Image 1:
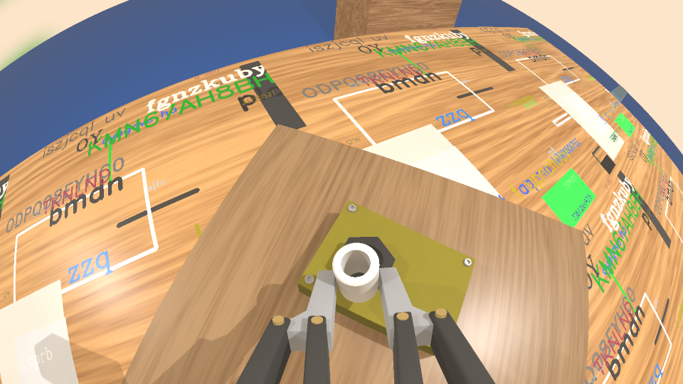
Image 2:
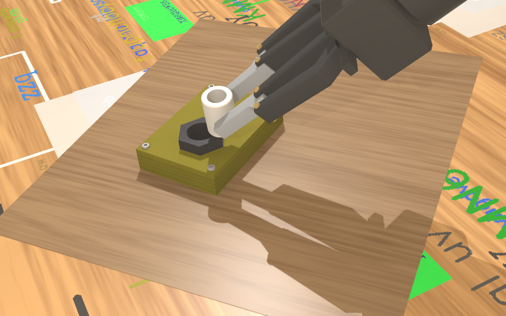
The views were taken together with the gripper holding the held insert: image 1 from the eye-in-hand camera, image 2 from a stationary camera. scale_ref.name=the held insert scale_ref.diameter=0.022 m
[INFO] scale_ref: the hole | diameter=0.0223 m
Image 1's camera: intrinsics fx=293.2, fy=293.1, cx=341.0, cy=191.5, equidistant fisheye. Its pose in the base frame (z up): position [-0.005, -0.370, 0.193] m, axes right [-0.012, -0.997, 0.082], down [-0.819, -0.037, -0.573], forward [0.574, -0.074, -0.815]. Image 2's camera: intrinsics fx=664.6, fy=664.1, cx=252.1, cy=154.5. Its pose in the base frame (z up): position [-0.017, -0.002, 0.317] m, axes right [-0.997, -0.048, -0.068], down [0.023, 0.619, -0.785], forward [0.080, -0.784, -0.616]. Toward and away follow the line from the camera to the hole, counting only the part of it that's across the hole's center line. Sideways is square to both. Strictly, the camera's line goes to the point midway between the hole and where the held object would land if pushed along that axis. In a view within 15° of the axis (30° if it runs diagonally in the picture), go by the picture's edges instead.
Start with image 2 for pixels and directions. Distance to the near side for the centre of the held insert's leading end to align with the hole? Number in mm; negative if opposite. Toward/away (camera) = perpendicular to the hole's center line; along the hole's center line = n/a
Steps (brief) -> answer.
Image 2: lower end at [222, 126], hole at [201, 131]
Image 1: lower end at [358, 283], hole at [365, 260]
Let g be the gap along the axis, d the offset away from image 2's camera, and s the offset to the right in image 2
s ≈ 16.2 mm
In image 2 it looks 1.3 mm out along the axis: 0.81 g + 0.58 d - 0.01 s = 1.3
In image 1 it looks 1.5 mm across the axis (right is positive): 0.83 d + 0.56 s = 1.5
Solving: g = 8.3 mm, d = -9.1 mm
=> -9.1

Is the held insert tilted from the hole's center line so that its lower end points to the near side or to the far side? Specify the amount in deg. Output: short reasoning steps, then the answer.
If it were straight, the held insert would be seen about 55° from end-on
It's seen about 45° from end-on
Its back end leans 55 - 45 = 10° to the near side, so its lower end points to the far side
=> 10° to the far side
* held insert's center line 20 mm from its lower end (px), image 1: [356, 271]
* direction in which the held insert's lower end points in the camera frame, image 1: [0.10, 0.59, 0.80]
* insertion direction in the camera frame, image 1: [-0.08, 0.57, 0.82]
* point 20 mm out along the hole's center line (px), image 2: [197, 109]
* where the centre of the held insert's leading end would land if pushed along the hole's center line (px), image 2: [223, 135]
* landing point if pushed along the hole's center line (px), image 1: [356, 288]
